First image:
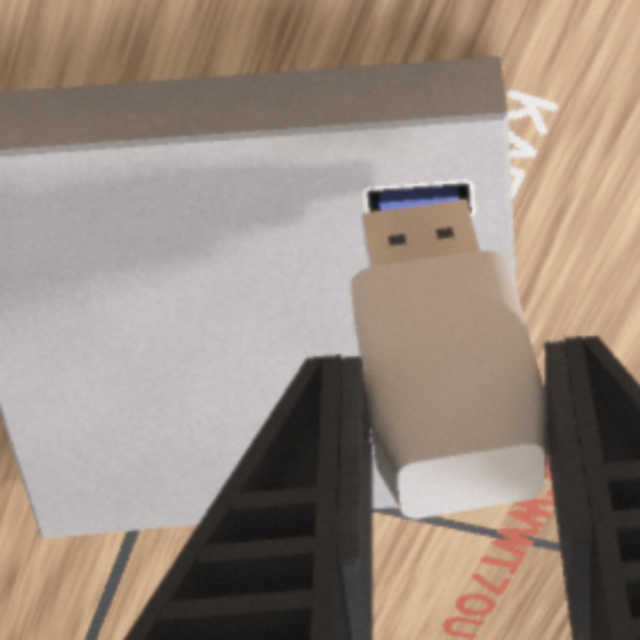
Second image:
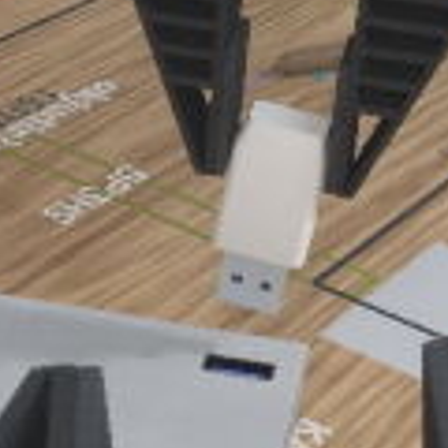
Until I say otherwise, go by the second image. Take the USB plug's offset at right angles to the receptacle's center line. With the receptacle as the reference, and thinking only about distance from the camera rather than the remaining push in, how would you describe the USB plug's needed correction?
Closer to the camera
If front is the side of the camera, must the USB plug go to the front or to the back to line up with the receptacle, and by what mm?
To the front, 5.5 mm.
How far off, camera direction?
5.5 mm too far from the camera.
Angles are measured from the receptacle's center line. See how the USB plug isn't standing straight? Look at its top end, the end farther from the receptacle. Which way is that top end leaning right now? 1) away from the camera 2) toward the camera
2
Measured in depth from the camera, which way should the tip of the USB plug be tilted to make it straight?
Toward the camera
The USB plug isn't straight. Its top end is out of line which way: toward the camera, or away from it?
toward
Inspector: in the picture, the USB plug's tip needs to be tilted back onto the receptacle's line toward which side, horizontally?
Right
